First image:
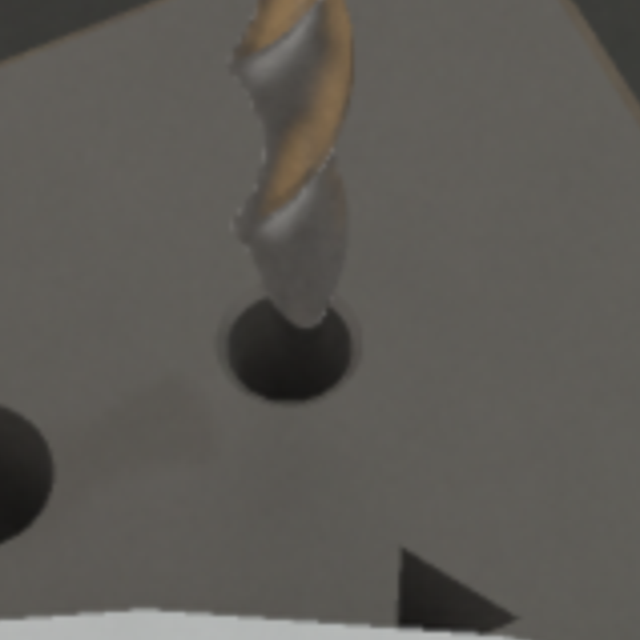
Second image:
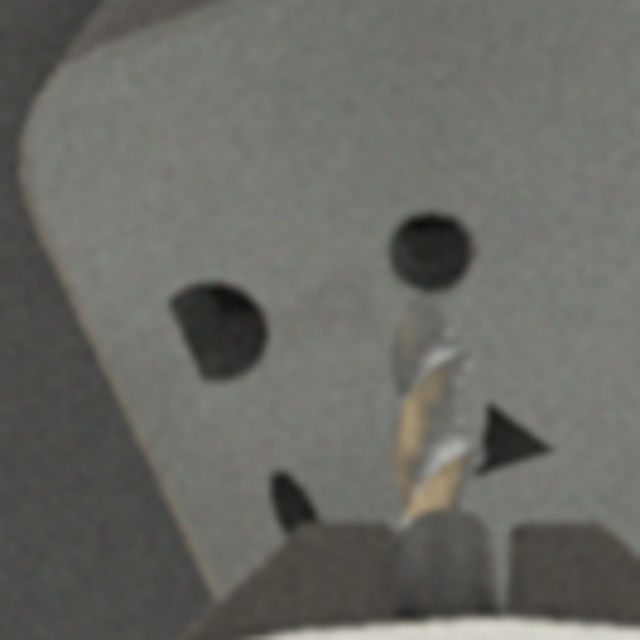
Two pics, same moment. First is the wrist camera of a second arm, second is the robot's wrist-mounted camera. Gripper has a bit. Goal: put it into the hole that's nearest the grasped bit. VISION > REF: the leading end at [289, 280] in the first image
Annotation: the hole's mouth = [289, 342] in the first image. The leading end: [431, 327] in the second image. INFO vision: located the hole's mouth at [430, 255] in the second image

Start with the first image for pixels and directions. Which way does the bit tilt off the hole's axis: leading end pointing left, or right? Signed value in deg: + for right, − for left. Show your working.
Leading end at [289, 280]
20 mm back along its center line: [290, 97]
If it were straight, that would be at [283, 94]
The difference has a component of 7.0 px right
At about 18.67 px/mm, that's 7.0 / 18.67 = 0.4 mm
Its back end leans asin(0.4 / 20) = 1° that way, so its leading end points left
So: -1

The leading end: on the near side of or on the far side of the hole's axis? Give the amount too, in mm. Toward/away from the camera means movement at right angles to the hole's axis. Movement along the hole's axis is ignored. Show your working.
The first image: leading end at [289, 280], hole at [289, 342]
The second image: leading end at [431, 327], hole at [430, 255]
Let g be the gap along the axis, d the offset away from the first image's camera, and s the offset to the right in the first image
s ≈ 0.1 mm
In the first image it looks 3.6 mm out along the axis: 0.49 g + 0.87 d = 3.6
In the second image it looks 6.1 mm out along the axis: 0.35 g - 0.94 d + 0.07 s = 6.1
Solving: g = 11.4 mm, d = -2.3 mm
So: 2.3 mm to the near side
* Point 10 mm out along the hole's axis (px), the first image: [286, 260]
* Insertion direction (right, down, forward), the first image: [0.07, 0.55, 0.83]
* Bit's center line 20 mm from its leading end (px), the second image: [437, 430]
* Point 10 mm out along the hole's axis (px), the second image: [431, 295]
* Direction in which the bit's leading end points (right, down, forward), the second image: [-0.03, -0.39, 0.92]
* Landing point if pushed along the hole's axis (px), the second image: [430, 279]
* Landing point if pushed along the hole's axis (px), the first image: [291, 375]

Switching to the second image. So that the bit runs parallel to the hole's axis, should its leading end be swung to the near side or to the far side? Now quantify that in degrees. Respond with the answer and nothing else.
1 degree to the far side
